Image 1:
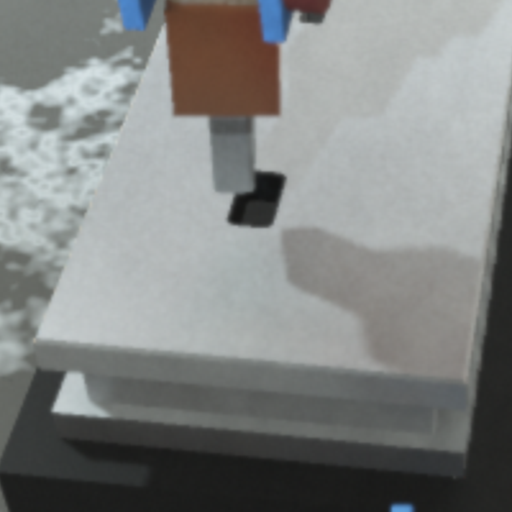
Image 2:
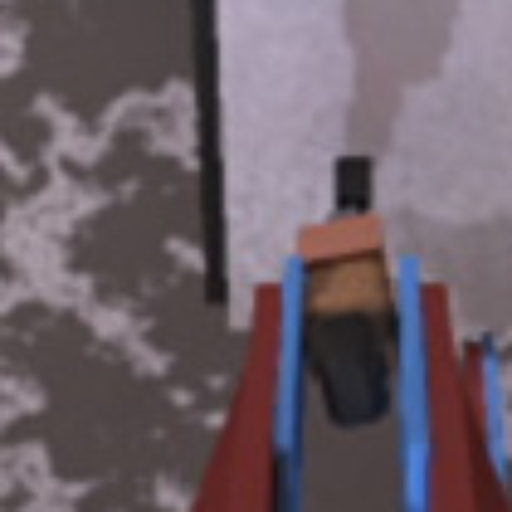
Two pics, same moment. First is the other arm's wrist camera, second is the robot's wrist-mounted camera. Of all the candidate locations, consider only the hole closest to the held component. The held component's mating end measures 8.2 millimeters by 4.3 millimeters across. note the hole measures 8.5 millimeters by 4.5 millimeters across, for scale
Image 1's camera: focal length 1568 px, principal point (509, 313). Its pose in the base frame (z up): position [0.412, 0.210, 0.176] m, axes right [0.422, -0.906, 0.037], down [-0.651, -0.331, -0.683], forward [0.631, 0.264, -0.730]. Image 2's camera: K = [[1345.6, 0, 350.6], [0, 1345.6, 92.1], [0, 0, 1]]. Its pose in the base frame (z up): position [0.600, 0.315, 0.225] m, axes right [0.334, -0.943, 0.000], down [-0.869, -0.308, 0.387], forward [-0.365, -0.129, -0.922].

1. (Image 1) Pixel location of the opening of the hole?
(257, 198)
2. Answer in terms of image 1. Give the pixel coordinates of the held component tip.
(235, 171)
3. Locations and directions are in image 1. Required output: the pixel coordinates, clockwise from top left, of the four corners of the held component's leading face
(217, 150), (255, 150), (253, 192), (214, 192)
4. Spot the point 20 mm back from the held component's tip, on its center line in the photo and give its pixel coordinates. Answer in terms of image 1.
(225, 4)
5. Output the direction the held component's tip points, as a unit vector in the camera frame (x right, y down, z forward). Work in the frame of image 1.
[-0.06, 0.77, 0.64]
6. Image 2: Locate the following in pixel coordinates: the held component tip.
(347, 235)
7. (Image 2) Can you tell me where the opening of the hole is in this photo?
(353, 185)
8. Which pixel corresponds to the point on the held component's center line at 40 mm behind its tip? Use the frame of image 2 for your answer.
(350, 373)
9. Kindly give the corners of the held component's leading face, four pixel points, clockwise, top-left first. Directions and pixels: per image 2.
(326, 212), (356, 206), (366, 259), (338, 264)
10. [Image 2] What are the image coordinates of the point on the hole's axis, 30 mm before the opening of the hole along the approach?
(354, 298)
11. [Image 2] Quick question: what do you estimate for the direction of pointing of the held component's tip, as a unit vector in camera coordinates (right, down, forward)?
[-0.01, -0.27, 0.96]
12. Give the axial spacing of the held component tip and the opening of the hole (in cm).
0.7 cm
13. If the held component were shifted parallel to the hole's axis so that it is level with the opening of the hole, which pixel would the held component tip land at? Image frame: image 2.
(347, 210)
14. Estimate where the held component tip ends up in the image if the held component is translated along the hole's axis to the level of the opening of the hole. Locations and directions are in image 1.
(241, 221)
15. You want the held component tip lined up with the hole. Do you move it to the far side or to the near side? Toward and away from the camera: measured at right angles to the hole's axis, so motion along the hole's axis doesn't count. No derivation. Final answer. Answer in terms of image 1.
far side
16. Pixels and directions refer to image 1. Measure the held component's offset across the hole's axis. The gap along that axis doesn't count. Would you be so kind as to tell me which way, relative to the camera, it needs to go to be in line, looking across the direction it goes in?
Away from the camera
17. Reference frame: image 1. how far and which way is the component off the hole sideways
2 mm left
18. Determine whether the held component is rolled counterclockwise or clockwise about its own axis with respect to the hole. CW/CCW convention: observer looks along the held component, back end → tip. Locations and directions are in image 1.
counterclockwise
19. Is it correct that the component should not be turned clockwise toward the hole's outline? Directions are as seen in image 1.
No
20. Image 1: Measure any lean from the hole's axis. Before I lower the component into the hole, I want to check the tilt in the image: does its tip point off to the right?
No
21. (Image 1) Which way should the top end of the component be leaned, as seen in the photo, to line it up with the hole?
Left
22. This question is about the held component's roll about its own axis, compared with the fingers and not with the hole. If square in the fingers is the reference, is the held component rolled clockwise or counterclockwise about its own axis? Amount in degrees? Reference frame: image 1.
counterclockwise, 11°
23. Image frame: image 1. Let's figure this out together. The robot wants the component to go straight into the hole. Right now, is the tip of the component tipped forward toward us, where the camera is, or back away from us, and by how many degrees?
Forward toward us, 7 degrees.
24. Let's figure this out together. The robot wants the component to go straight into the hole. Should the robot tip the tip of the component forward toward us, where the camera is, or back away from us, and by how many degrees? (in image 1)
Back away from us, 7 degrees.
